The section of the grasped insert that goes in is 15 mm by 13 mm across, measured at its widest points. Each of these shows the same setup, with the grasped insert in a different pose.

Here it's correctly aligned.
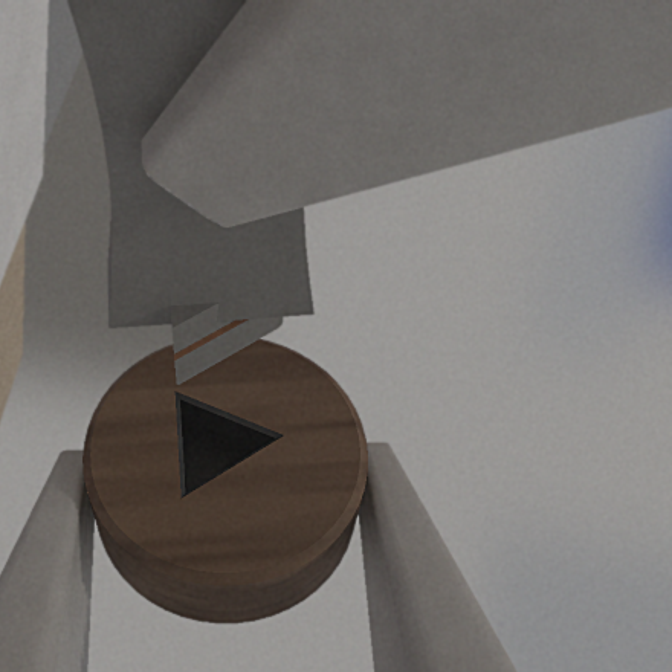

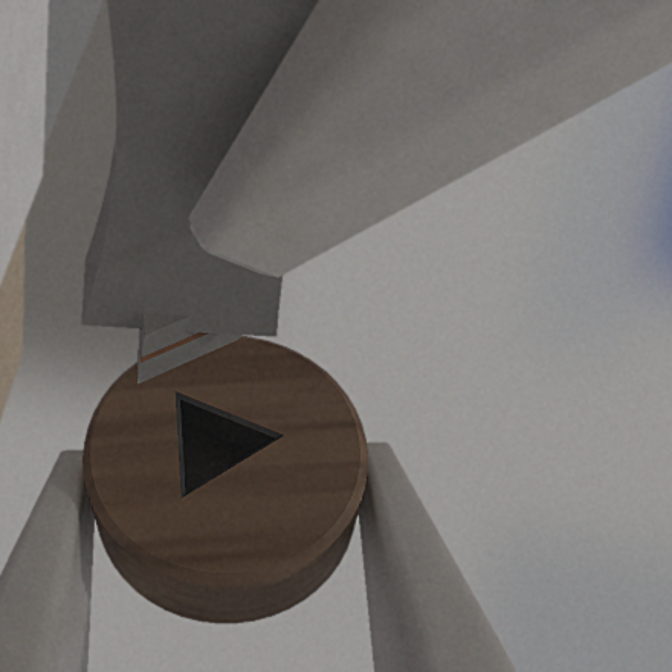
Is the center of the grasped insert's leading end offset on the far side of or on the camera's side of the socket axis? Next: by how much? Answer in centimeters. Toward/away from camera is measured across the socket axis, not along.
Far side, 0.30 cm
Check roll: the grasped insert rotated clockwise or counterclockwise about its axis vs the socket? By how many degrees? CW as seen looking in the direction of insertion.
Clockwise, 3°
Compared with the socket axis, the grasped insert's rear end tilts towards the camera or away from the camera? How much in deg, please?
Towards, 4°
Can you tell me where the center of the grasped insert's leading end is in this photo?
(172, 335)
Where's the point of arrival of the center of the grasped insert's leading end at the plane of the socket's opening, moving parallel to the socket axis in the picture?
(180, 424)
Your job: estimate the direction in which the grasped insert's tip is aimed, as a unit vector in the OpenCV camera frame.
[-0.14, 0.51, 0.85]
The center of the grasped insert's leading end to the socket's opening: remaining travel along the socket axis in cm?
2.14 cm

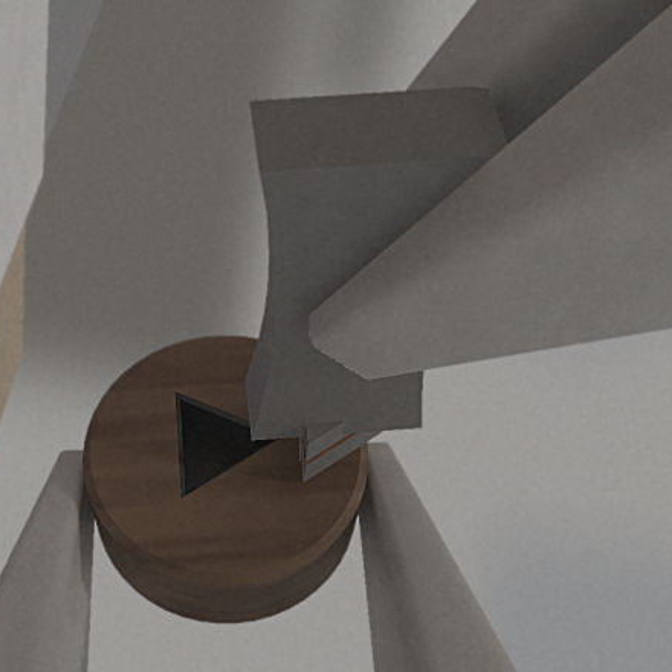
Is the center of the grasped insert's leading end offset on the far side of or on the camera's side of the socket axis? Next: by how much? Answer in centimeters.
Far side, 0.21 cm
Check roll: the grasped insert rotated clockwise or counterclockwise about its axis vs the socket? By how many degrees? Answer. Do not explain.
0°
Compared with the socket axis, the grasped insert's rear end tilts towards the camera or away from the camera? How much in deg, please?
Towards, 1°
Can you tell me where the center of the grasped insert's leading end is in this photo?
(326, 434)
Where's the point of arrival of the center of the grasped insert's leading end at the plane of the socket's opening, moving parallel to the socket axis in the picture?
(326, 435)
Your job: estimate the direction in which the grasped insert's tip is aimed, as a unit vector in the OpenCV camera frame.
[0.02, 0.55, 0.83]
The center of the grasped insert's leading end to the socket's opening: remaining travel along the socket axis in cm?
0.02 cm

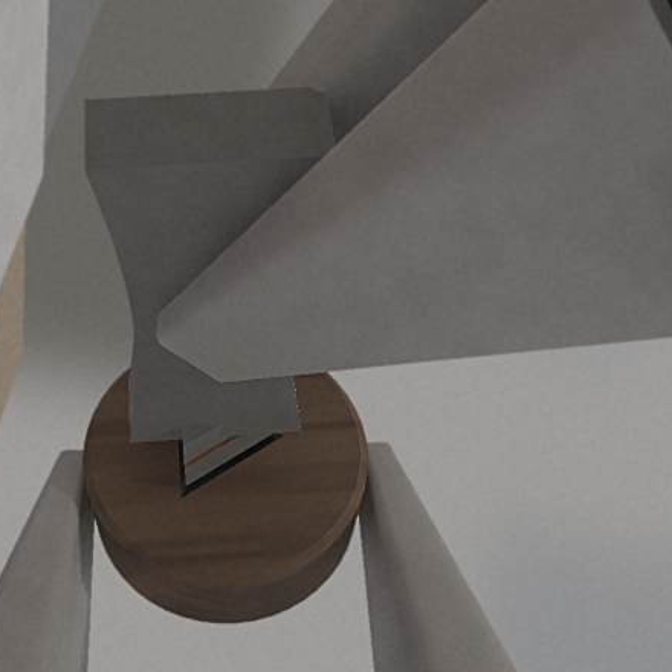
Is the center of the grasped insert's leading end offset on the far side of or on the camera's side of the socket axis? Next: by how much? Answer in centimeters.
0.00 cm
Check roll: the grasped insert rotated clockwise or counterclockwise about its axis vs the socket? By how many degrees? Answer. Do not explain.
0°
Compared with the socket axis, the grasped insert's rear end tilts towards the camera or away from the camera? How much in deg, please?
0°
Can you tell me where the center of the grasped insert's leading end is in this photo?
(213, 438)
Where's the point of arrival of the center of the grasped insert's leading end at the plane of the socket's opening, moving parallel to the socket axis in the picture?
(213, 440)
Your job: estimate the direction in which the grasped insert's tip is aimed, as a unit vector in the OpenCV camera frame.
[0.01, 0.56, 0.83]
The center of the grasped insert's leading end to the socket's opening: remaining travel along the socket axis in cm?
0.06 cm

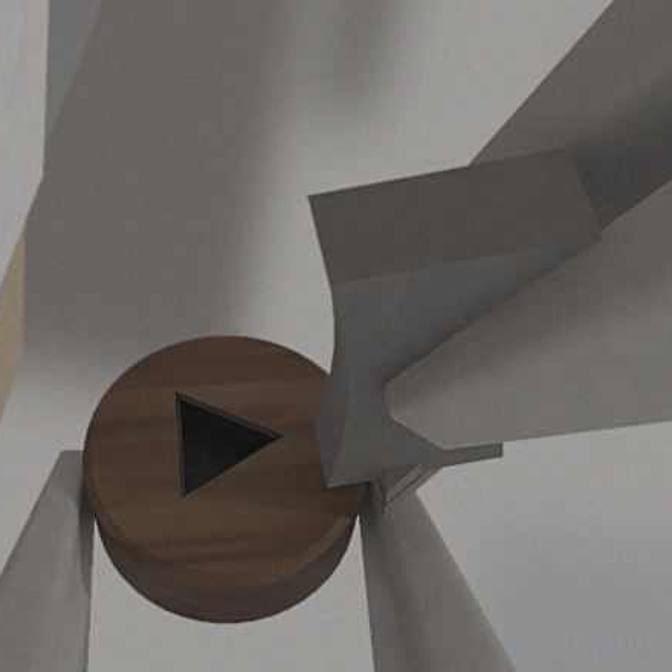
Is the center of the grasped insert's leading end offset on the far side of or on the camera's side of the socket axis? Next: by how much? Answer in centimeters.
Camera's side, 0.02 cm
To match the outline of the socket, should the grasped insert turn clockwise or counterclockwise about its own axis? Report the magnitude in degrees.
Clockwise, 4°
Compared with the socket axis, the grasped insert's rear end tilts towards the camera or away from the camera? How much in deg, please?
Towards, 8°
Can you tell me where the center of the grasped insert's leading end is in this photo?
(401, 462)
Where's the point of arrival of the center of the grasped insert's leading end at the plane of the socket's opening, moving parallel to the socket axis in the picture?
(399, 468)
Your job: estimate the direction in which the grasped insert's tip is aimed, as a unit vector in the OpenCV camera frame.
[0.11, 0.45, 0.88]
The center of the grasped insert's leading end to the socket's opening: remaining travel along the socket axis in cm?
0.15 cm

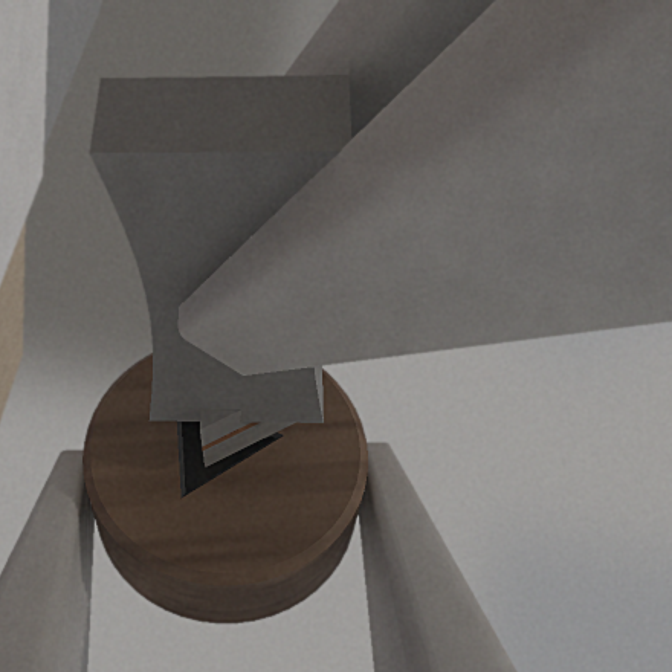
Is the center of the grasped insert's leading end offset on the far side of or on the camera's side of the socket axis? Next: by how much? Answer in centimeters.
Far side, 0.11 cm
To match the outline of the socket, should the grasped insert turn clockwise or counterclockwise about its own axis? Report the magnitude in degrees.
Counterclockwise, 6°
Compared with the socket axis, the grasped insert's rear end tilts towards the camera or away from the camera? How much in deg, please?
Towards, 3°
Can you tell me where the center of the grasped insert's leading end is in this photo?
(238, 420)
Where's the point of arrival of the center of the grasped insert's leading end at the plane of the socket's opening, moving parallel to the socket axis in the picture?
(238, 433)
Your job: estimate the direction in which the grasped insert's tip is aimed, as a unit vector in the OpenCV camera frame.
[0.05, 0.52, 0.85]
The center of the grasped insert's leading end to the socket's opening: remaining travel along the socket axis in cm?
0.34 cm

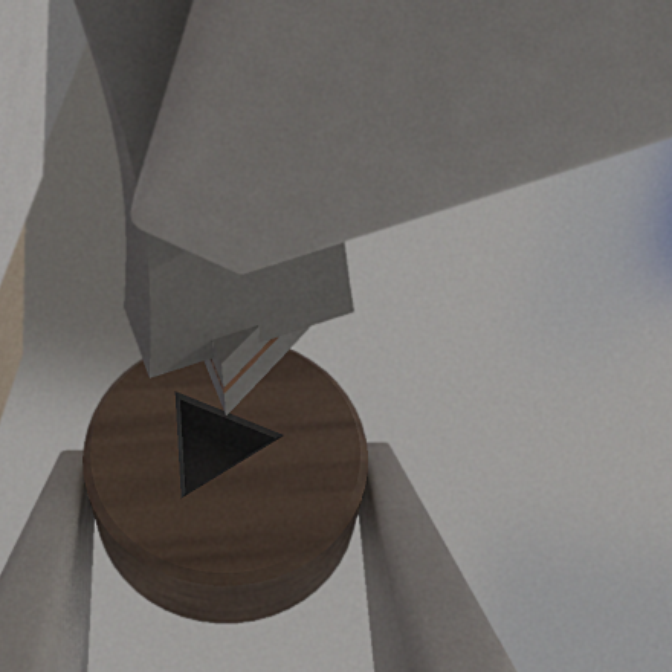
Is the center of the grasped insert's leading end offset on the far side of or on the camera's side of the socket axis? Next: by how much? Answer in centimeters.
Camera's side, 0.51 cm
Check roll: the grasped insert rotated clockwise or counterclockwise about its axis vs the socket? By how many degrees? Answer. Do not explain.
Counterclockwise, 15°
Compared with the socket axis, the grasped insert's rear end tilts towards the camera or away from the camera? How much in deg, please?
Towards, 3°
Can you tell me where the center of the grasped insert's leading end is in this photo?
(240, 351)
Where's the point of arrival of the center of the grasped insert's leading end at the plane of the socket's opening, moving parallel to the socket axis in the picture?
(238, 472)
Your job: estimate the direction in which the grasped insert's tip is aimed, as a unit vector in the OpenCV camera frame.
[0.06, 0.52, 0.85]
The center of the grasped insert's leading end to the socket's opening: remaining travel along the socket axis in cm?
2.88 cm

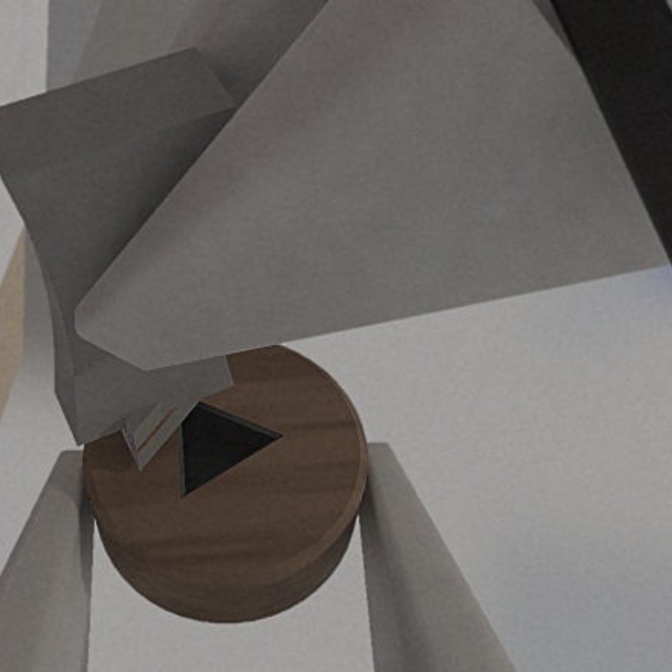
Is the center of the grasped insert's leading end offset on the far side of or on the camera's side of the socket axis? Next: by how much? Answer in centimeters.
Far side, 0.37 cm
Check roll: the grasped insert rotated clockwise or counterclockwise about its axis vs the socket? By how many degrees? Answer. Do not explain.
Counterclockwise, 20°
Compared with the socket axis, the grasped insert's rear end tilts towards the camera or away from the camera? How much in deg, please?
Towards, 1°
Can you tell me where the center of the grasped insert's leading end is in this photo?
(148, 419)
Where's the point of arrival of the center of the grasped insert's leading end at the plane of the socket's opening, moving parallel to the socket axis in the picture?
(149, 423)
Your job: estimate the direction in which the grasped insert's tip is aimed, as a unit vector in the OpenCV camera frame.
[0.02, 0.55, 0.84]
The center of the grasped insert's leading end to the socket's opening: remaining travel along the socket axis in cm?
0.12 cm
